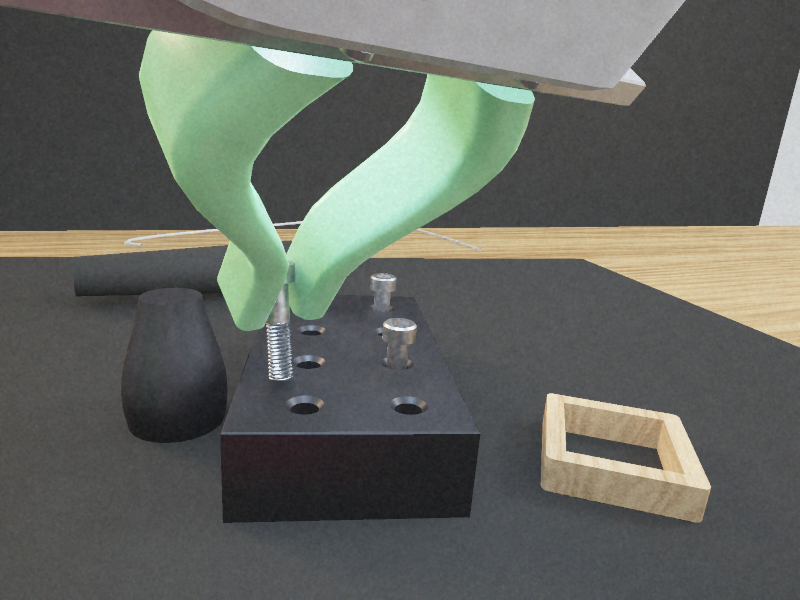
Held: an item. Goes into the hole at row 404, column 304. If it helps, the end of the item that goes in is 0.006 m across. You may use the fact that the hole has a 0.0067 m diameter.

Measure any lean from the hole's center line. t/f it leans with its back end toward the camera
false
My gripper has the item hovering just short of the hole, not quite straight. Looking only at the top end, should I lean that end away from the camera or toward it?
Toward the camera.
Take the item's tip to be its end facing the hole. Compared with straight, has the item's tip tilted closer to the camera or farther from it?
Closer to the camera.
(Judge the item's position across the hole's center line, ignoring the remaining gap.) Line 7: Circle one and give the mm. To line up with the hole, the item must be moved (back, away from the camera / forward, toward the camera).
Forward, toward the camera, 12 mm
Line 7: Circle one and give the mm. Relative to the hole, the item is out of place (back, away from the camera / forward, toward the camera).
Back, away from the camera, 12 mm
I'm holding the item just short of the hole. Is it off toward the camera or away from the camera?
It's off away from the camera.
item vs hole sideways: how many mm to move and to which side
6 mm, right
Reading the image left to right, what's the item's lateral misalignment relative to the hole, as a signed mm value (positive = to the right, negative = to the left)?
-6 mm
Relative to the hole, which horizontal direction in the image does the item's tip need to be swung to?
Left
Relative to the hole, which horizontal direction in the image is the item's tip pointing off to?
Right
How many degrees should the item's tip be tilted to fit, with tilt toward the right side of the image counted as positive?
-3.1°
